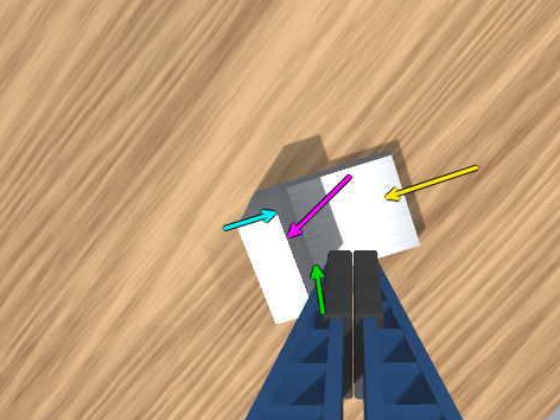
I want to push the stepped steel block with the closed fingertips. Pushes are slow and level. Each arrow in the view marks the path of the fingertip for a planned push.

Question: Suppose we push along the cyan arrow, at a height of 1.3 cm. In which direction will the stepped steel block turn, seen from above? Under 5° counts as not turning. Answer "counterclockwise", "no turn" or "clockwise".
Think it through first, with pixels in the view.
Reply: The push goes from (224, 228) to (273, 213).
In the view, it goes mostly right.
The center of mass is at (311, 234). Projected to the push's height, it's at (312, 230).
The push's line passes above the center of mass.
Pushing right, above the center of mass, turns it clockwise.
Answer: clockwise
